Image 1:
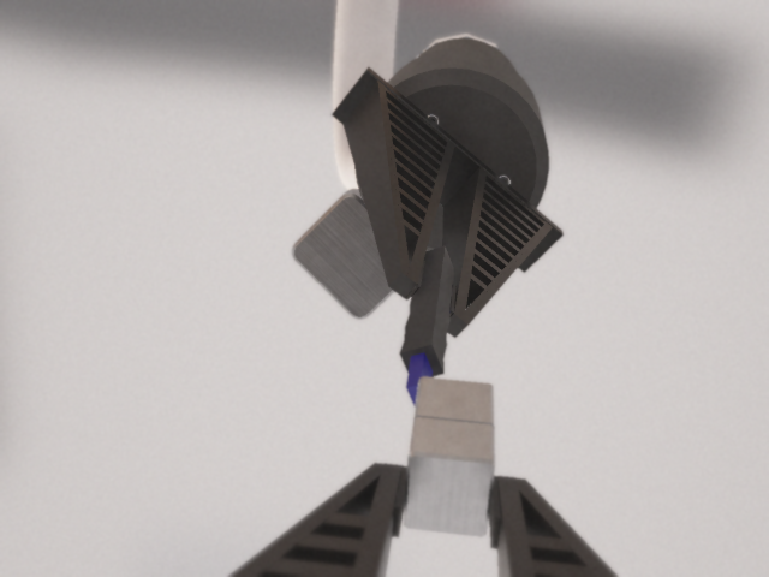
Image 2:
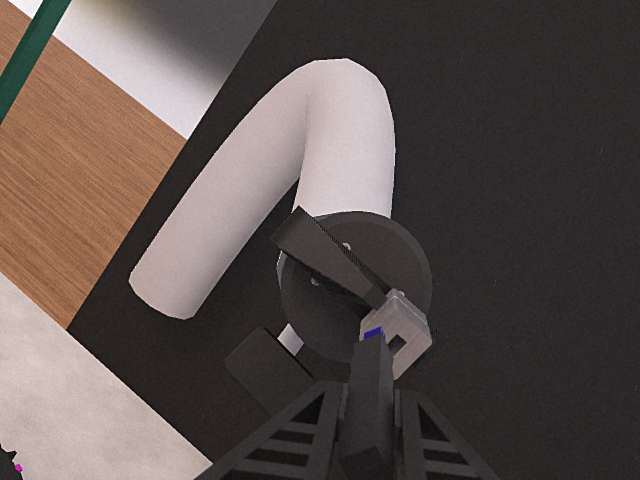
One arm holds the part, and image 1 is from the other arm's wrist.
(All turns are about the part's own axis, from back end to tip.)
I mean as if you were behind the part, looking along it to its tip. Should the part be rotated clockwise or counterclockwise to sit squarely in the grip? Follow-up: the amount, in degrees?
clockwise, 30°
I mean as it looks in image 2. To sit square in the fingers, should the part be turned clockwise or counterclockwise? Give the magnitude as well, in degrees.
clockwise, 30°
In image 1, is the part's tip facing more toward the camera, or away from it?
toward
